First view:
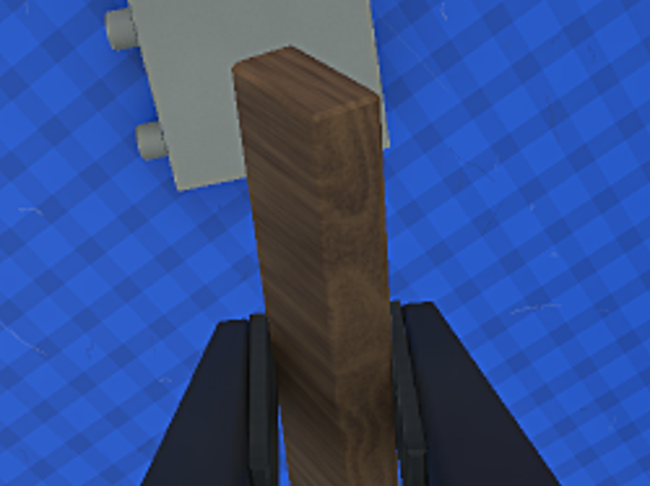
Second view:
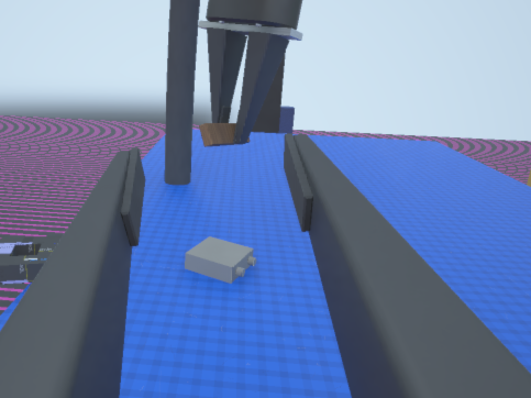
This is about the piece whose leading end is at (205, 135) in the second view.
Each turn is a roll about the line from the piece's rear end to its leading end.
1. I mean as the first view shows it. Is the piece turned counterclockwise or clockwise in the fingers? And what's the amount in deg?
29 deg counterclockwise

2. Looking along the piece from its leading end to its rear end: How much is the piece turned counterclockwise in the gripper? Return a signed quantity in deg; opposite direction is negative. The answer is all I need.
29
